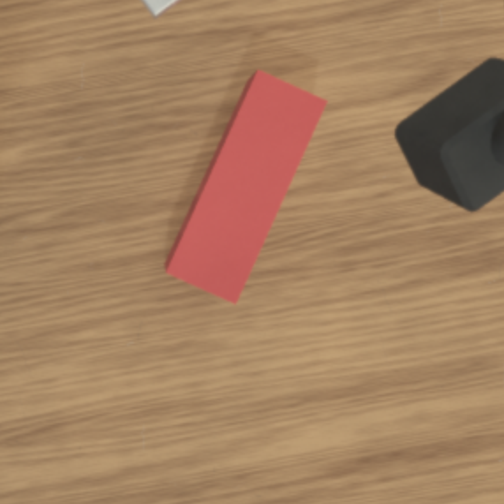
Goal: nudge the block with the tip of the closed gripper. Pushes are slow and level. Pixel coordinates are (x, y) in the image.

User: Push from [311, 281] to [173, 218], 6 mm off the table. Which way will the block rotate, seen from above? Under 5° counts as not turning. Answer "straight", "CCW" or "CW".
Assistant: CW
